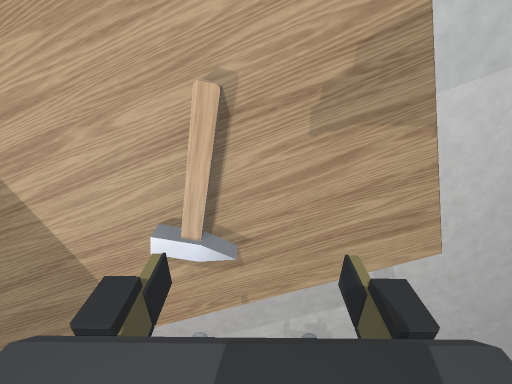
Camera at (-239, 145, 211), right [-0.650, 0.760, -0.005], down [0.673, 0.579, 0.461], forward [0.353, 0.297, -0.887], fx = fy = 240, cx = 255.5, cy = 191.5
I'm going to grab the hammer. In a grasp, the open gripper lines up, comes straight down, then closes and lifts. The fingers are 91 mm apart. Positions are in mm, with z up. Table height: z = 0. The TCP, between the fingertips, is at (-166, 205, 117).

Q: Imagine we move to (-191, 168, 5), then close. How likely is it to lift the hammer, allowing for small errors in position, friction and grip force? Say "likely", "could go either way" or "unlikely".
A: could go either way

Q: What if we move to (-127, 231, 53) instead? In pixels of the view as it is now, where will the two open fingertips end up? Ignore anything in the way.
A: (195, 252) and (301, 253)

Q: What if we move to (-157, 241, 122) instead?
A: (213, 313) and (373, 314)

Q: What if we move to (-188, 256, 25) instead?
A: (264, 205) and (365, 206)

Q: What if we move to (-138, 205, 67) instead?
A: (172, 239) and (292, 240)
